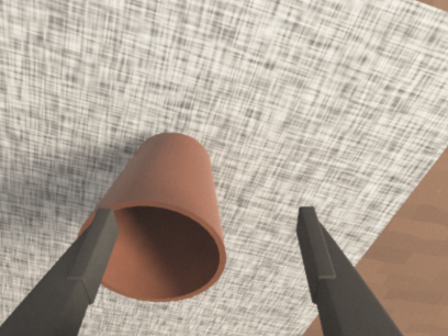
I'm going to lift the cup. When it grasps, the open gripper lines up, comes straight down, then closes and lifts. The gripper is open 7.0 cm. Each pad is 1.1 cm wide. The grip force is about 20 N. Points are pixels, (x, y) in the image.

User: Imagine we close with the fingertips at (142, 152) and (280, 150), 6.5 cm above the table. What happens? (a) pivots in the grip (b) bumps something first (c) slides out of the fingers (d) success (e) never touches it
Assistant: e
